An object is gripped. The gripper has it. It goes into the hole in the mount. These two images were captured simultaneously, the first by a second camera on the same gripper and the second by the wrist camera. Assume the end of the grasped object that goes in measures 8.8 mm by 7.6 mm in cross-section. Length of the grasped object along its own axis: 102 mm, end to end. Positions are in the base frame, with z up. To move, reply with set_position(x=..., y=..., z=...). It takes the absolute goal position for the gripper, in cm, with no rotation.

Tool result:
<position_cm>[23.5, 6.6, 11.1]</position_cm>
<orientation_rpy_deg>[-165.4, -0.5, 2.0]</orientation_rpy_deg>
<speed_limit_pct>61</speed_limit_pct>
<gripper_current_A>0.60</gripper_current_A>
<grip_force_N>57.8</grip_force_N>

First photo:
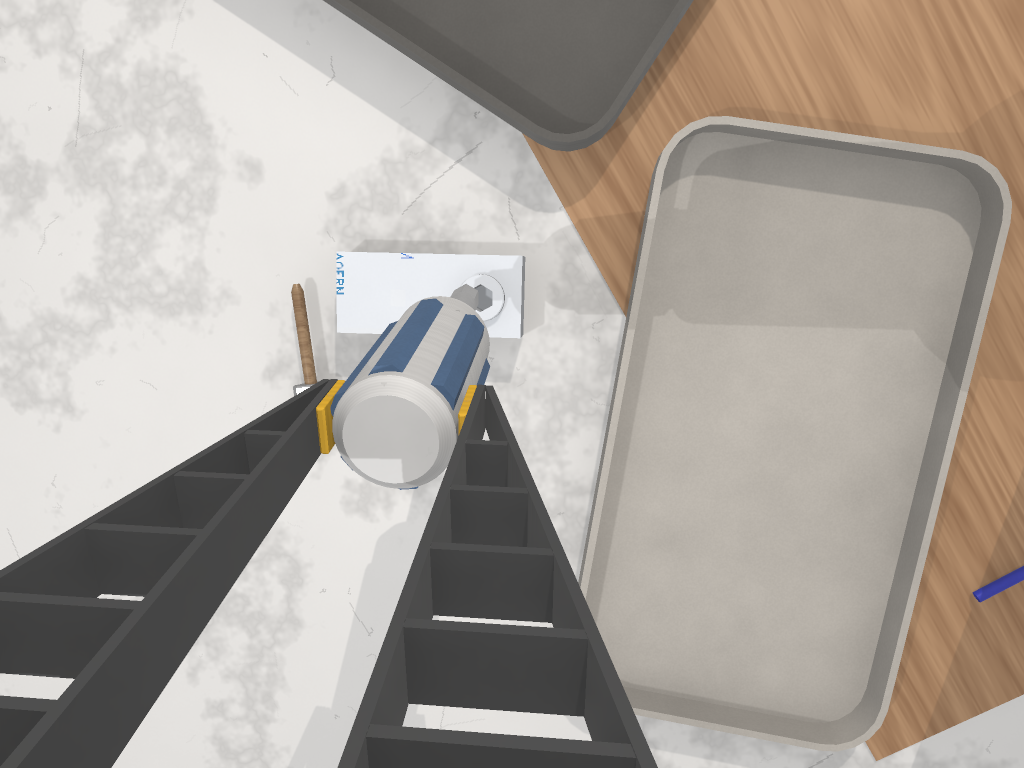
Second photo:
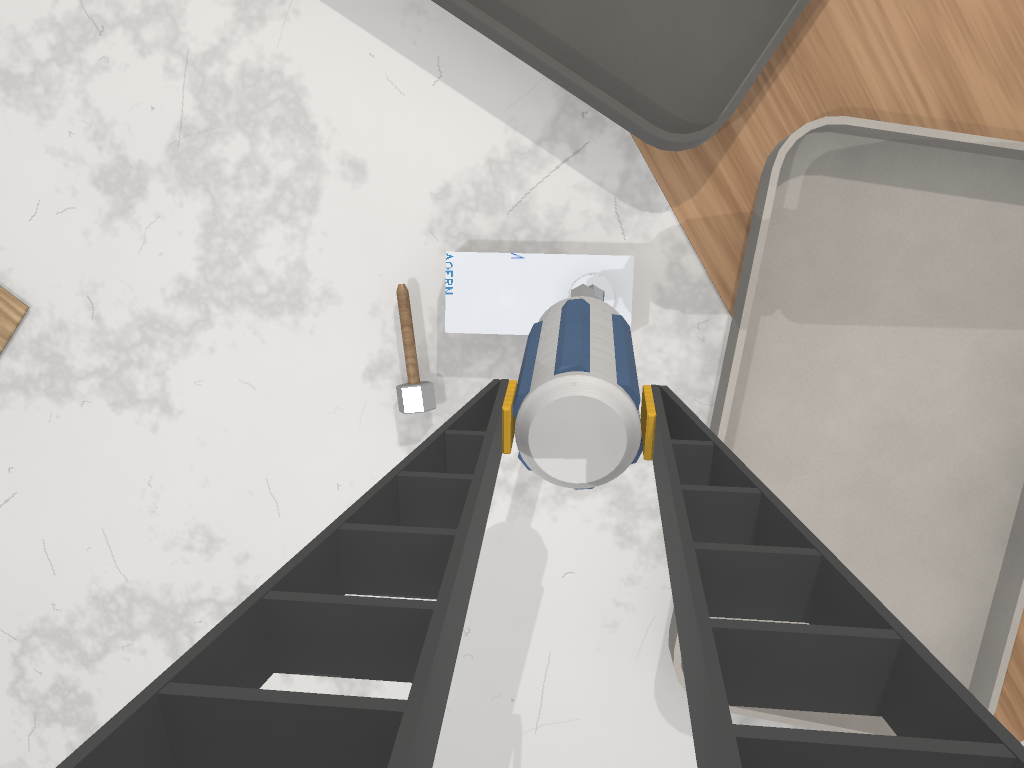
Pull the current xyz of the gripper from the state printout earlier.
[23.5, 6.6, 11.1]
